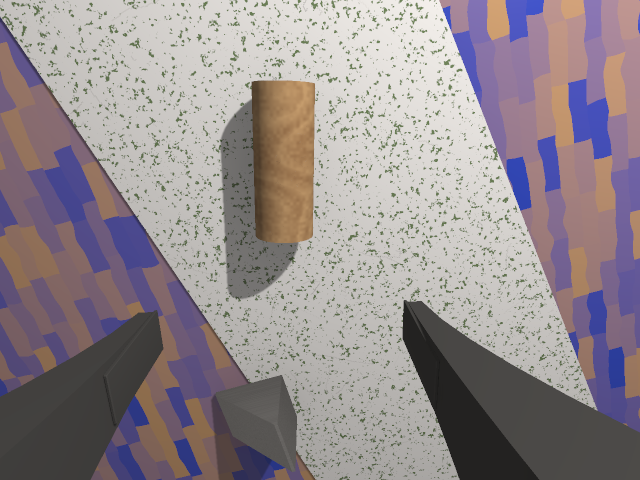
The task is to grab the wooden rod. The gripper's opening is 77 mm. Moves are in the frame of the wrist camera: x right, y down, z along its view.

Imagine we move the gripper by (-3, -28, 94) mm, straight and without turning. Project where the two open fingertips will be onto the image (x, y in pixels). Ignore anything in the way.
(222, 240) and (362, 235)

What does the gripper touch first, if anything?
Nothing

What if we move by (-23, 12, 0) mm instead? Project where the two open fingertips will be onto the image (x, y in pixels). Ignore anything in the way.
(87, 365) and (330, 355)

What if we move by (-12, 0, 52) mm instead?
(179, 303) and (352, 296)
